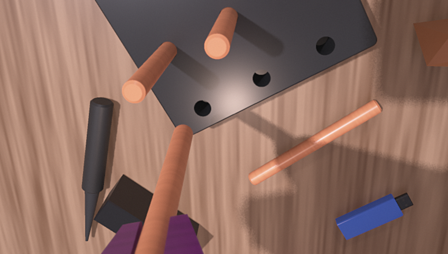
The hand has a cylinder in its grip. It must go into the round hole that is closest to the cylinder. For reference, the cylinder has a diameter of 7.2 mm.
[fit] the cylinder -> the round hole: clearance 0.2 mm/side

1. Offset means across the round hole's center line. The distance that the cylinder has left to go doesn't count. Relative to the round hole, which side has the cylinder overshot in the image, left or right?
Left
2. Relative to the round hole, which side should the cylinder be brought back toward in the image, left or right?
Right
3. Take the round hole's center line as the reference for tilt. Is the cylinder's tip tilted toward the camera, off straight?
No.
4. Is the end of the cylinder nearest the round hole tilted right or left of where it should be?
left
